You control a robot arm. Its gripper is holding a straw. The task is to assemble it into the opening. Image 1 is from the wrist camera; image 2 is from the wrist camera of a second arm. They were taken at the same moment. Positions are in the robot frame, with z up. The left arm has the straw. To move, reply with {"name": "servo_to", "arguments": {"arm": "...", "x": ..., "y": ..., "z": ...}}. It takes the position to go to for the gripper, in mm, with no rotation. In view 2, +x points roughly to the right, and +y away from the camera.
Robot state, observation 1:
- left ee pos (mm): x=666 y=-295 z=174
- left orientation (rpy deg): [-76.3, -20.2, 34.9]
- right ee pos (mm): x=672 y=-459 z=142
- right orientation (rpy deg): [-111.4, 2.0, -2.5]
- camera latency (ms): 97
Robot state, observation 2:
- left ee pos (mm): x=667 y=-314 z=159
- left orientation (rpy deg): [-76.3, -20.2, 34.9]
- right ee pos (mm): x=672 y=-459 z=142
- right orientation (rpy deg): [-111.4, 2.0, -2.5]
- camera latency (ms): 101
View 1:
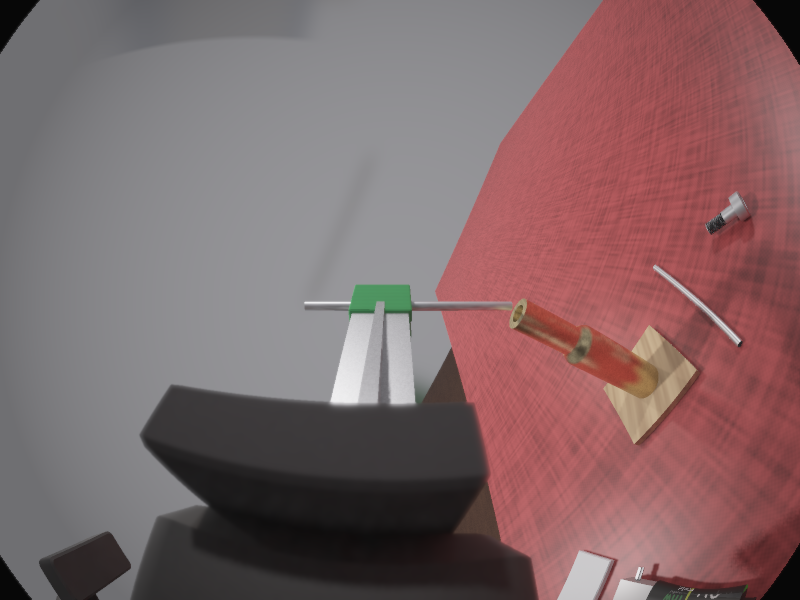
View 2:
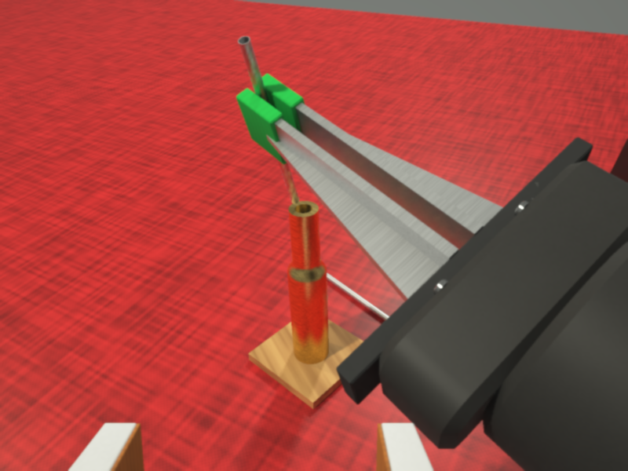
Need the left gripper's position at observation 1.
x=666 y=-295 z=174
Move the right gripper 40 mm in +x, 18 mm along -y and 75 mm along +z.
{"name": "servo_to", "arguments": {"arm": "right", "x": 712, "y": -477, "z": 217}}
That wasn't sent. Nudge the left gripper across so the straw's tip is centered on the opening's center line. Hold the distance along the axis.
{"name": "servo_to", "arguments": {"arm": "left", "x": 671, "y": -318, "z": 159}}
